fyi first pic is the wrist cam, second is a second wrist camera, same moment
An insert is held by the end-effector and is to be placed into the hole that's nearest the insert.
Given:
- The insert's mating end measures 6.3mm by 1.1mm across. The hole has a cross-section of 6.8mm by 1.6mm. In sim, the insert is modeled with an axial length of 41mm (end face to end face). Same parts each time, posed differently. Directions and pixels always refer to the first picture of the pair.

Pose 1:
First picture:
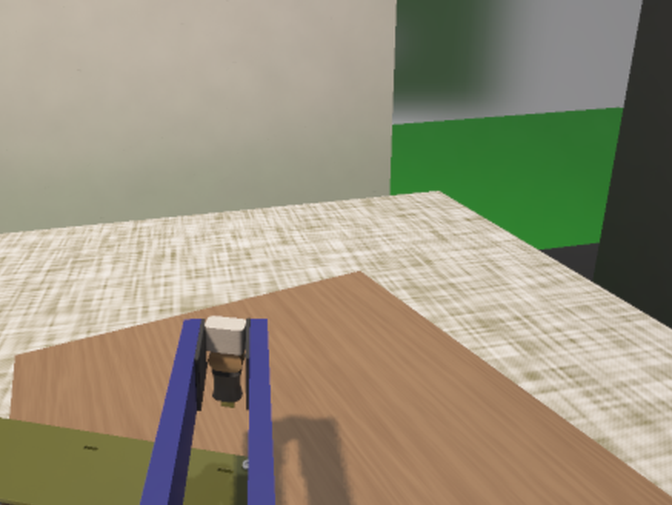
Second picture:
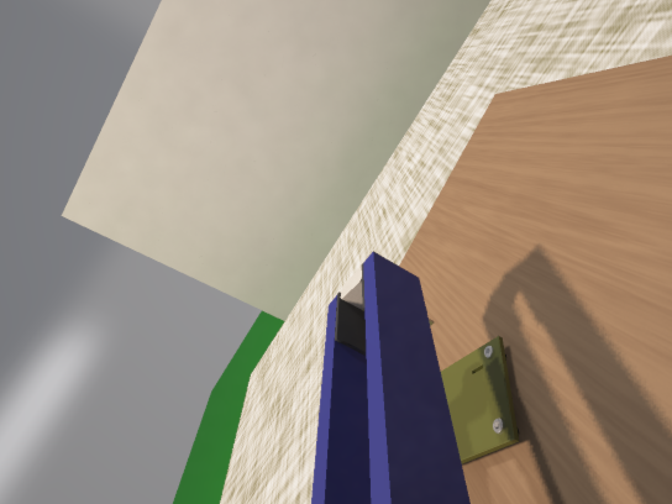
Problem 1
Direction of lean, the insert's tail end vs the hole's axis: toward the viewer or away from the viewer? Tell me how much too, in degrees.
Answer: 1 degree toward
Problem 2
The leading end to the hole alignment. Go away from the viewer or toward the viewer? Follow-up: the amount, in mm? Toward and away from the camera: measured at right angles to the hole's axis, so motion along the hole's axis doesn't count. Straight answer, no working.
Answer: 9 mm toward
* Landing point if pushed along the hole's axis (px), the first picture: (231, 452)
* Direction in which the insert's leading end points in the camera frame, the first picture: [0.00, 0.94, 0.33]

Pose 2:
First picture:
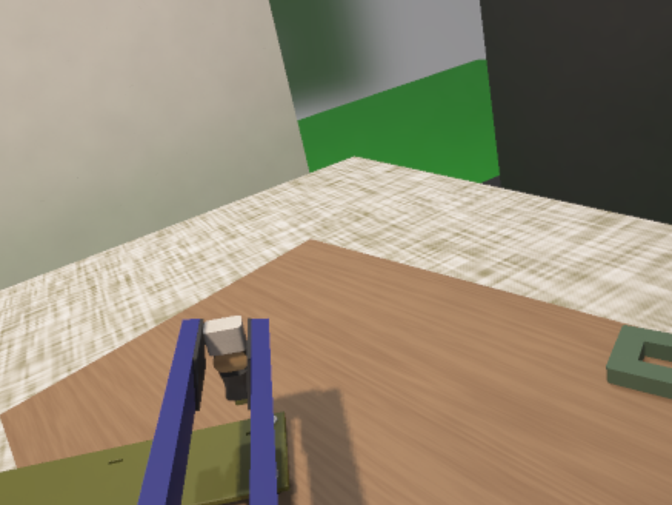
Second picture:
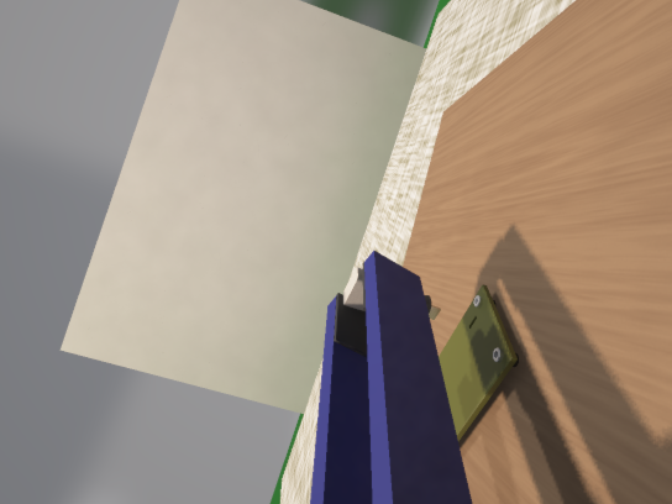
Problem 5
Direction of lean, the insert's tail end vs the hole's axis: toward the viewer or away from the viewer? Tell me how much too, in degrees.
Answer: 4 degrees toward
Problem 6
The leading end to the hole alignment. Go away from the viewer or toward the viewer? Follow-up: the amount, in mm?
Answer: 1 mm away
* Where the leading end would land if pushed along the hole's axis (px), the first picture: (253, 434)
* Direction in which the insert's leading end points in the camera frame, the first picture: [0.19, 0.92, 0.36]

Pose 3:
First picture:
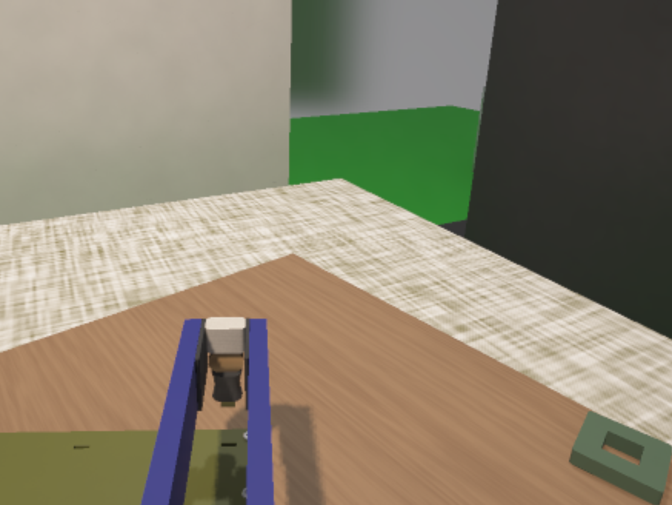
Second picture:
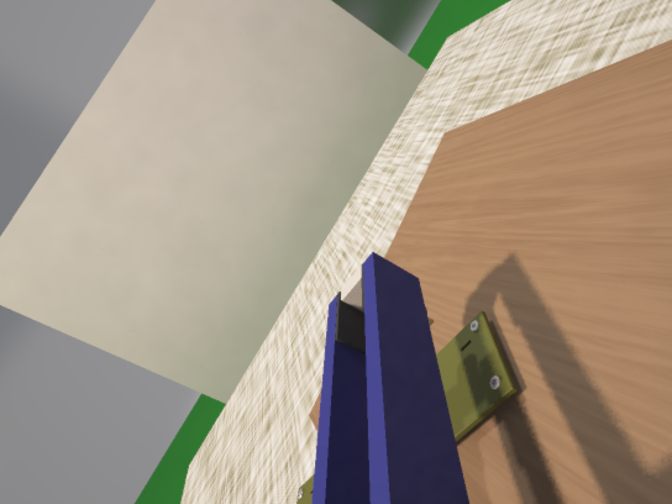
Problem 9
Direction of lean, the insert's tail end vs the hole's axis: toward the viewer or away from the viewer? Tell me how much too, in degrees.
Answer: 0 degrees
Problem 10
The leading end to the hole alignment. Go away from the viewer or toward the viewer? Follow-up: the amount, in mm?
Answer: 0 mm
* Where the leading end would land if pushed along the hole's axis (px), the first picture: (229, 444)
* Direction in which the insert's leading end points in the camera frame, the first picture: [0.00, 0.94, 0.33]

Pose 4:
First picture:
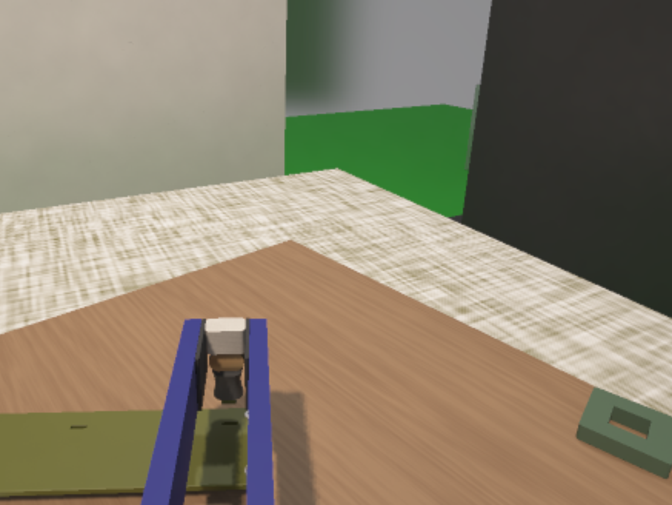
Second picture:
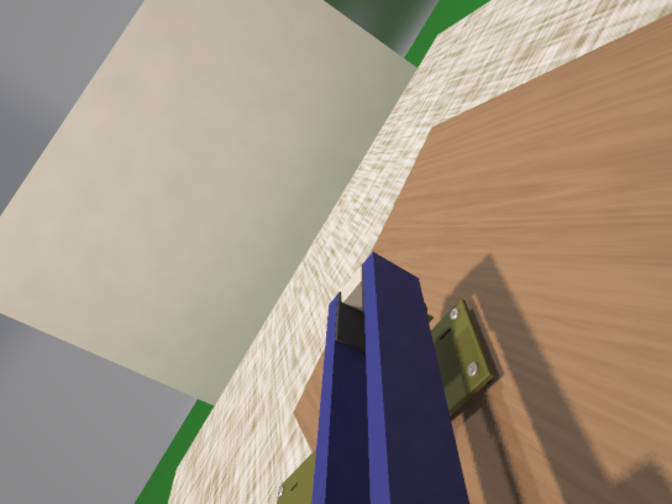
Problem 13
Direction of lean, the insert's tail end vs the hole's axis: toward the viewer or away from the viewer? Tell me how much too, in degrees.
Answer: 4 degrees toward
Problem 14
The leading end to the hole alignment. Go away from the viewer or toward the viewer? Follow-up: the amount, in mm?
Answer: 3 mm toward
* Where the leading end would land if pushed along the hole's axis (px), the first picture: (229, 417)
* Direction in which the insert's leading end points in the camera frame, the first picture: [0.01, 0.92, 0.39]
